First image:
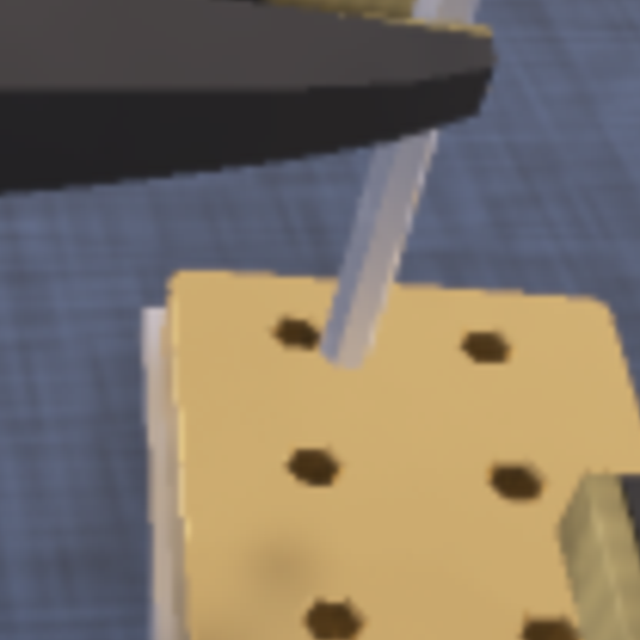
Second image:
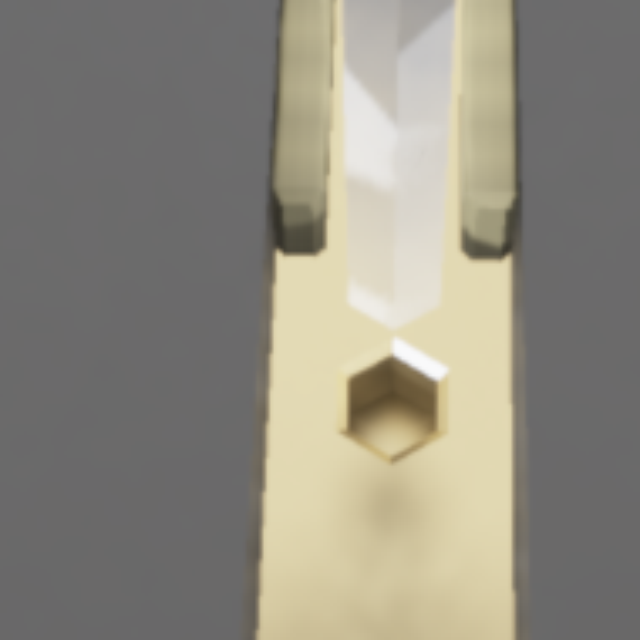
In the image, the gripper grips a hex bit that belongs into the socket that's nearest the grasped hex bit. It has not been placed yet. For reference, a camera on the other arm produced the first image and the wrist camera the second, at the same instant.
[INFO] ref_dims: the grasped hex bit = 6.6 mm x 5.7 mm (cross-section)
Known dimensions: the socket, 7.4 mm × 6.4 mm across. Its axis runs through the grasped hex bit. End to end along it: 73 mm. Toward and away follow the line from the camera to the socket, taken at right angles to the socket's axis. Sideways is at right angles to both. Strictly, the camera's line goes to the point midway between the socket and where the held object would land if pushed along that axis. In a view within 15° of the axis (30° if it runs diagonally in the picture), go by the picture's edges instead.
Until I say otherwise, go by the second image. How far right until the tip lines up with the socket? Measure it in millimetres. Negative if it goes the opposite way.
0
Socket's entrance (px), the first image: (313, 463)
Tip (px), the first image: (344, 354)
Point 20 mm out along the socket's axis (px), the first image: (344, 360)
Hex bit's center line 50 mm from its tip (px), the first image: (439, 30)
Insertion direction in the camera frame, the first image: [-0.03, 0.71, 0.71]
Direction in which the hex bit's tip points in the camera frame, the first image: [-0.03, 0.71, 0.70]
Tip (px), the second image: (394, 281)
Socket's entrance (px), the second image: (392, 400)
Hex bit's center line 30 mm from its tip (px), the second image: (398, 53)
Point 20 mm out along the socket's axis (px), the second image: (395, 285)
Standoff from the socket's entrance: 21 mm
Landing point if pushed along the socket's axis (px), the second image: (391, 403)
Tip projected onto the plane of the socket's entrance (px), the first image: (311, 463)
